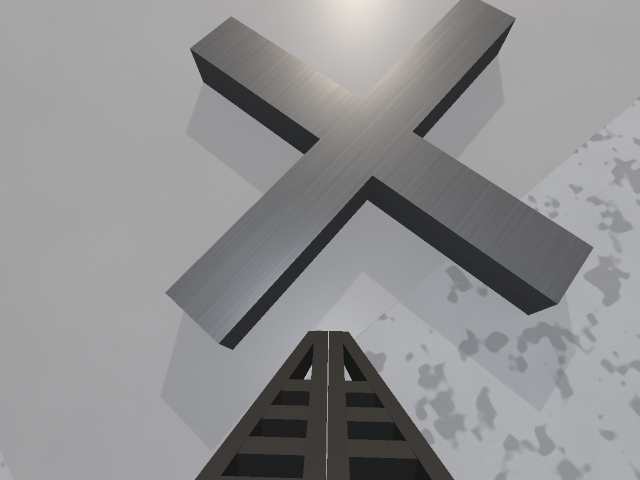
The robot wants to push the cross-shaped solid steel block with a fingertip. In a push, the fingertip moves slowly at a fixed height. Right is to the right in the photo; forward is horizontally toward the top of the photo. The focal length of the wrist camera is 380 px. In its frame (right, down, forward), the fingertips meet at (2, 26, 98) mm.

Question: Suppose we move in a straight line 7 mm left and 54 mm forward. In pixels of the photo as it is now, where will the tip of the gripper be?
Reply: (304, 160)

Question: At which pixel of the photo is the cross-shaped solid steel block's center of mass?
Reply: (364, 150)

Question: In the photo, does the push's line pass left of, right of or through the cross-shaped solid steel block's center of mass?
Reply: Left of it

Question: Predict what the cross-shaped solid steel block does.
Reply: It slides, and turns clockwise by about 20° (seen from above).
